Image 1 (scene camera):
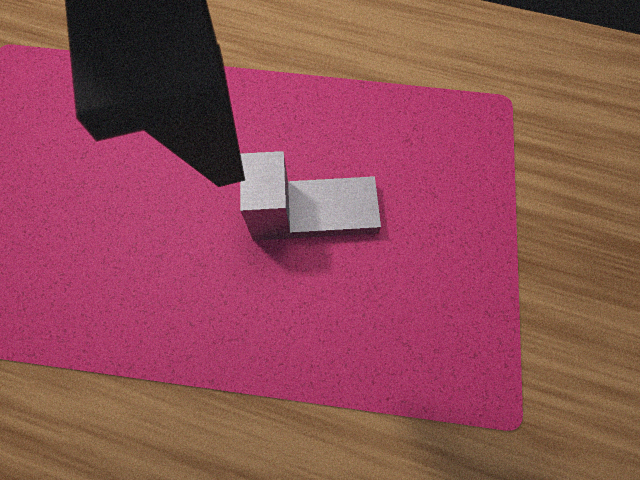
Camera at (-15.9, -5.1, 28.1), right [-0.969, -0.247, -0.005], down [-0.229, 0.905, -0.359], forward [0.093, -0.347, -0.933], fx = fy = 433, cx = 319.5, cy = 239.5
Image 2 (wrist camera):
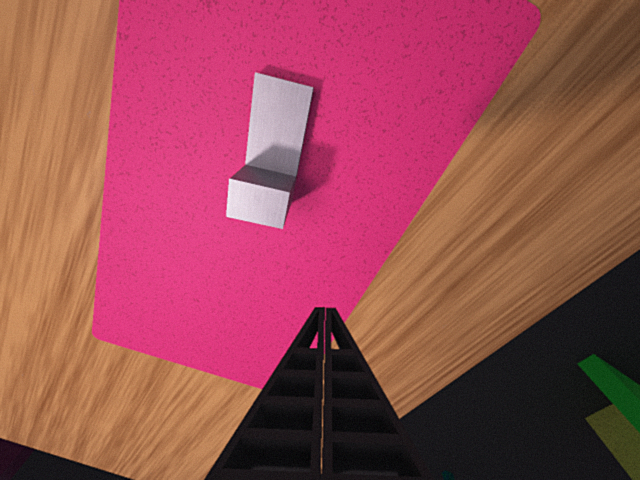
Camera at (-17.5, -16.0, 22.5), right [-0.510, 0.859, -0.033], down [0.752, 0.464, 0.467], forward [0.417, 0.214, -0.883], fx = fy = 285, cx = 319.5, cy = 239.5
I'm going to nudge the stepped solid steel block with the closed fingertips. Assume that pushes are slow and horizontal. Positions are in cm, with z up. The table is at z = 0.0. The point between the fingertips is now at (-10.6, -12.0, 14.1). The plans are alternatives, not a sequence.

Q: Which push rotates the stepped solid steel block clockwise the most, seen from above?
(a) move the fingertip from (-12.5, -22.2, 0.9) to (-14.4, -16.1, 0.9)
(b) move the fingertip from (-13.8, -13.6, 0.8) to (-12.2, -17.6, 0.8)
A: (a)

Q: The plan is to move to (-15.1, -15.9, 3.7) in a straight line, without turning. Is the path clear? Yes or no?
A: Yes

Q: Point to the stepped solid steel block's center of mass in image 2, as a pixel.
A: (269, 170)

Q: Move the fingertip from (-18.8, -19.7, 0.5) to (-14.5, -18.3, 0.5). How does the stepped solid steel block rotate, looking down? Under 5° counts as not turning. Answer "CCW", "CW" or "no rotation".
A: no rotation

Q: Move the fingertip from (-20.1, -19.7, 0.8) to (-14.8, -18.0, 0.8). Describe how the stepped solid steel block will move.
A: It slides along with almost no turn.

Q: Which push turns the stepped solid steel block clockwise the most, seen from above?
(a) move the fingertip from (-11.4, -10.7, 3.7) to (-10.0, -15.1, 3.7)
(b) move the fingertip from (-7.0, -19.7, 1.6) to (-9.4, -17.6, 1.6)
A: (a)

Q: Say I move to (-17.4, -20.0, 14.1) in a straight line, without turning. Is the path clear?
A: Yes.

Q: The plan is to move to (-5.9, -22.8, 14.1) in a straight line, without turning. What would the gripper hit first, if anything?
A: Nothing
